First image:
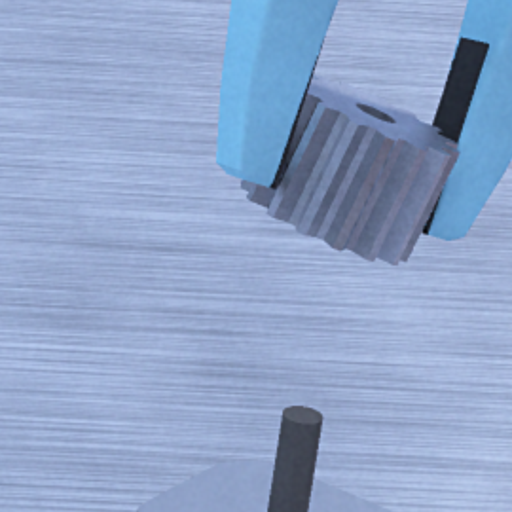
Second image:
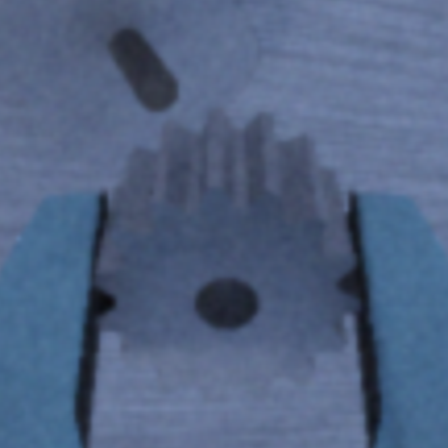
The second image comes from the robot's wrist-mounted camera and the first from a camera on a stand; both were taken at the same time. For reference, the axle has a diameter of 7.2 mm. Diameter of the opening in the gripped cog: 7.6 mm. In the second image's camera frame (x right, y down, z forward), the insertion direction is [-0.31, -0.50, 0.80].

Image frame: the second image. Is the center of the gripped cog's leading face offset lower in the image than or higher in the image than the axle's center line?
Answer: lower
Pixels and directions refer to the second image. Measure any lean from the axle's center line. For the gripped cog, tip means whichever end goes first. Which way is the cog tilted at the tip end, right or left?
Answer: Right
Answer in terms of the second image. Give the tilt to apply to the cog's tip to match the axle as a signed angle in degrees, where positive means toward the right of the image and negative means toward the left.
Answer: -18°
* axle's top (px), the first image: [302, 414]
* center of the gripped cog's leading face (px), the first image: [323, 221]
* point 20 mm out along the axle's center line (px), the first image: [318, 312]
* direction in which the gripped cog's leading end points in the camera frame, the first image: [-0.37, 0.88, 0.30]
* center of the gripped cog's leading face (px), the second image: [227, 213]
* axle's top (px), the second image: [158, 92]
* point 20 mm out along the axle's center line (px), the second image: [192, 143]
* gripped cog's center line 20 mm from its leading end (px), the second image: [227, 298]
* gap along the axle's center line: 36.0 mm
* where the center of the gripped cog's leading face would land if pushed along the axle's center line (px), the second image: [159, 109]
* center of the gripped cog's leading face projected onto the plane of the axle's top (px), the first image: [294, 406]
